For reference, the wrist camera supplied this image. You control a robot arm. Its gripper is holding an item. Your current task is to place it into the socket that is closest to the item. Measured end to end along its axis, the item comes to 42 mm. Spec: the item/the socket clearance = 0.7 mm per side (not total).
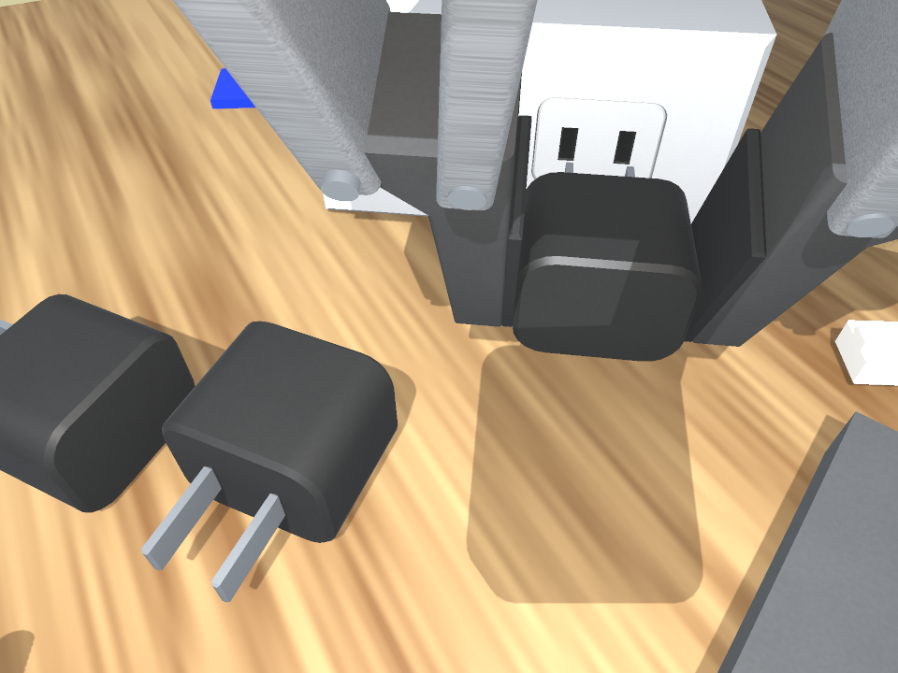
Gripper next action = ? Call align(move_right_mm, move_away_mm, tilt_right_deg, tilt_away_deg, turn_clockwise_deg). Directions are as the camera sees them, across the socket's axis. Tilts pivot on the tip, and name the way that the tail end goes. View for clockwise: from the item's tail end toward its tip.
align(0.0, 0.2, 0, 0, 0)
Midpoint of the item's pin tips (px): x=597, y=175
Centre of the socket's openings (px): x=596, y=146
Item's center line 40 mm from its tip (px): x=602, y=307
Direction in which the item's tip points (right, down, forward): [0.12, -0.74, 0.66]
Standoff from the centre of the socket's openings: 12 mm
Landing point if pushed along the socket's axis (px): x=596, y=145
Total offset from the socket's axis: 0 mm
